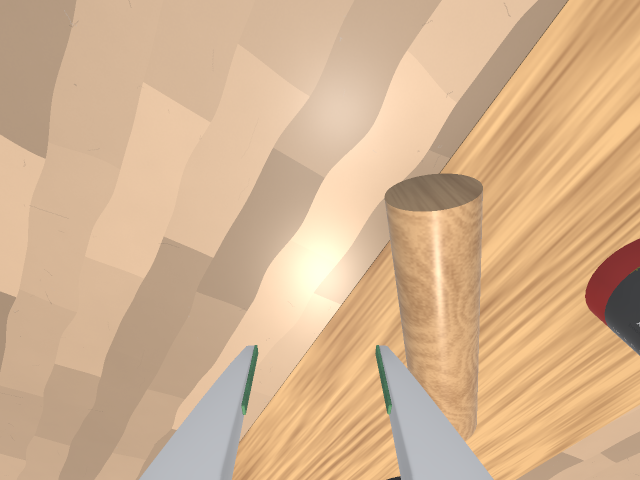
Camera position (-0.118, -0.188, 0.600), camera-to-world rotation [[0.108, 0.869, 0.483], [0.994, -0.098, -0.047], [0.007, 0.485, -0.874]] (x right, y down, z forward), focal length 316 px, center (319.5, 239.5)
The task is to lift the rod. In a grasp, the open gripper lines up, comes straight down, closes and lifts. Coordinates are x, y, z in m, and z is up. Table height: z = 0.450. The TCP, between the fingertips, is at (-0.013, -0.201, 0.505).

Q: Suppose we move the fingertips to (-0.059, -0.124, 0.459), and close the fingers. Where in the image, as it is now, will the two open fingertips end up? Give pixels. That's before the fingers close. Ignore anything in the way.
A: (414, 189) and (521, 190)

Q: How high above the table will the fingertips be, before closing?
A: 0.009 m

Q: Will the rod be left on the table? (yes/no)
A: yes
